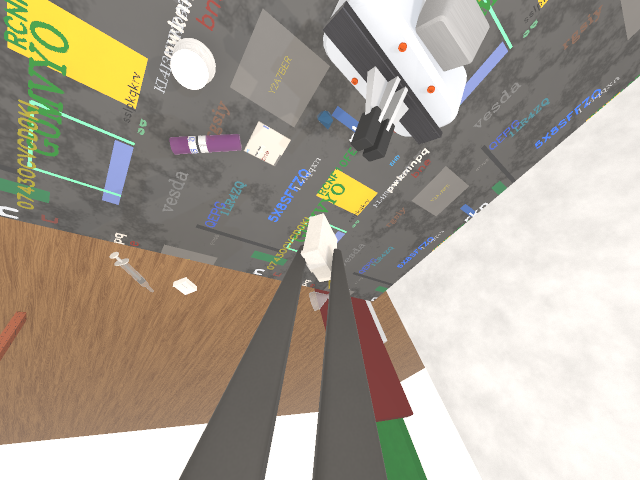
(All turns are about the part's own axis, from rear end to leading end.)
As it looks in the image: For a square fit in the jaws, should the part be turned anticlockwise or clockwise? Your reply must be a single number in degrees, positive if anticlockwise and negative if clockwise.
-28

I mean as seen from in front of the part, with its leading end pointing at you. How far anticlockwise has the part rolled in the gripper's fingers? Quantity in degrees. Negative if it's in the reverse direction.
-28

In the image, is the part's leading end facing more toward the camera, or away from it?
away

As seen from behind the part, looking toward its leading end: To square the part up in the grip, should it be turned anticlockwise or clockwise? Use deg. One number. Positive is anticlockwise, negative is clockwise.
-28
